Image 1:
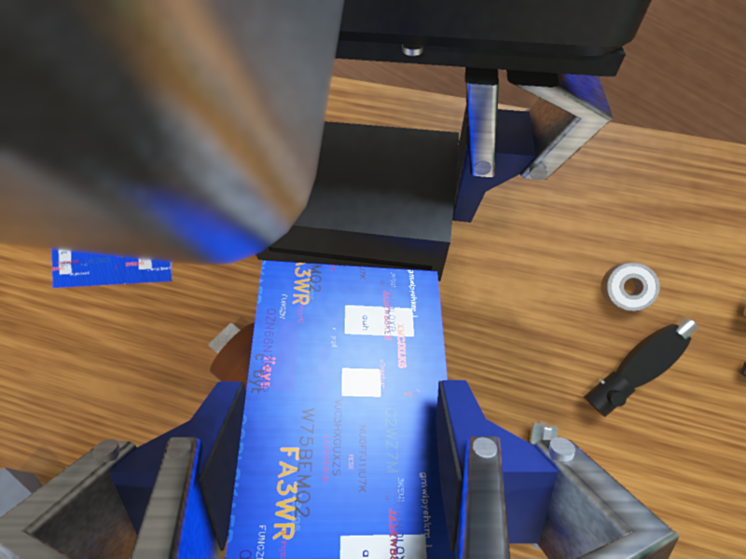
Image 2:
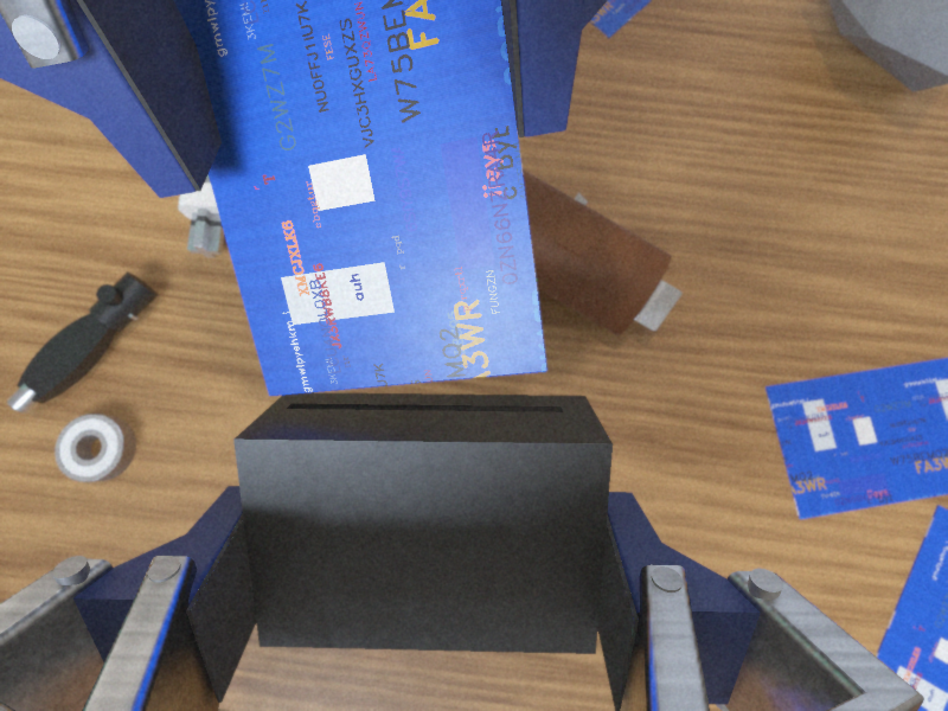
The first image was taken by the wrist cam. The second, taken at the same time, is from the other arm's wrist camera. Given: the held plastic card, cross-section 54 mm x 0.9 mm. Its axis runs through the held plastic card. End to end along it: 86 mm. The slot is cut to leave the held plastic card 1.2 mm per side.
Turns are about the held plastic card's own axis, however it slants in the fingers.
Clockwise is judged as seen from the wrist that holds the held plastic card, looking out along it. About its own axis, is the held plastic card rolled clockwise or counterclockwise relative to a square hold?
Clockwise

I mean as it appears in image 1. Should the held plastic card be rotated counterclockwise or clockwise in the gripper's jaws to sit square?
Counterclockwise

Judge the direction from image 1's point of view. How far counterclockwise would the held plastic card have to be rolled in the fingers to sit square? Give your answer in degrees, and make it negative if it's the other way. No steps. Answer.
10
